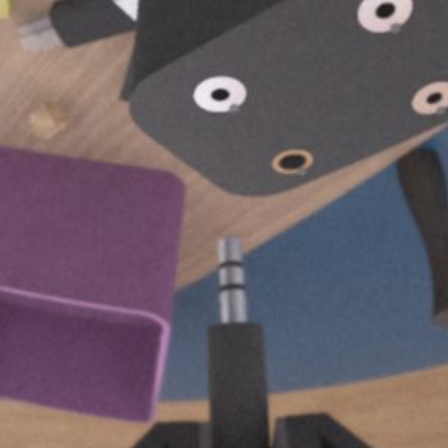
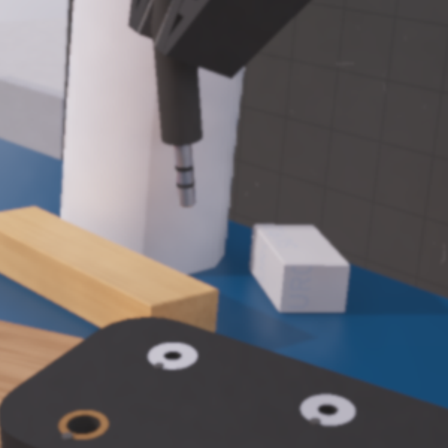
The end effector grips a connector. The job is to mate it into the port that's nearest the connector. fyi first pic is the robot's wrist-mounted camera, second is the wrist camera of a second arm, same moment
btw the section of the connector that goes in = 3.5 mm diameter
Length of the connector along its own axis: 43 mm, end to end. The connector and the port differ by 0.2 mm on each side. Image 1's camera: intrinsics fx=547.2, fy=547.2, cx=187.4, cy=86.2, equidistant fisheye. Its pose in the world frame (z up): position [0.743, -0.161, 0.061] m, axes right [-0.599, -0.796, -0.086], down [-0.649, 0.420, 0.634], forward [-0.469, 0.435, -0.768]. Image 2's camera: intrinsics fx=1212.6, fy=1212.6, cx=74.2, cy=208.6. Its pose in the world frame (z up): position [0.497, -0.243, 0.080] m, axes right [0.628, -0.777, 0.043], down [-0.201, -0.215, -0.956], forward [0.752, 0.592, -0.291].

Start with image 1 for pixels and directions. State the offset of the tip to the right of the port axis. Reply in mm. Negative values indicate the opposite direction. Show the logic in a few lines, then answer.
Tip at (229, 238), port at (220, 94)
Gap along the axis ≈ 32.7 mm
Pushed straight in, it lands at (218, 80)
Its miss has a component of 0.5 px to the left
Scale that way ≈ 5.29 px/mm
Offset = 0.5 / 5.29 = 0.1 mm
Answer: -0.1
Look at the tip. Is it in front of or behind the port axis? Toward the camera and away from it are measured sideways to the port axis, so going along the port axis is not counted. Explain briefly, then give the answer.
Image 1: tip at (229, 238), port at (220, 94)
Image 2: tip at (187, 205), port at (172, 355)
Let g be the gap along the axis, d the offset away from image 1's camera, and s the offset to the right in image 1
s ≈ -0.1 mm
In image 1 it looks 21.6 mm out along the axis: 0.75 g + 0.67 d = 21.6
In image 2 it looks 28.8 mm out along the axis: 0.85 g - 0.2 d - 0.48 s = 28.8
Solving: g = 32.8 mm, d = -4.5 mm
Answer: in front
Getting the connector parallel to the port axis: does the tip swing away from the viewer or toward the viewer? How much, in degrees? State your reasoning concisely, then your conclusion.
If it were straight, the connector would be seen about 63° from end-on
It's seen about 66° from end-on
Its rear end leans 66 - 63 = 3° away from the viewer, so its tip points toward the viewer
Answer: 3° away
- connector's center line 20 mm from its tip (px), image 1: (236, 369)
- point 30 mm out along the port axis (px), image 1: (229, 235)
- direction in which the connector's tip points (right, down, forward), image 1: [-0.02, -0.77, 0.64]
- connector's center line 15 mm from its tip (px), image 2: (181, 133)
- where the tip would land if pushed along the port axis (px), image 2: (191, 351)
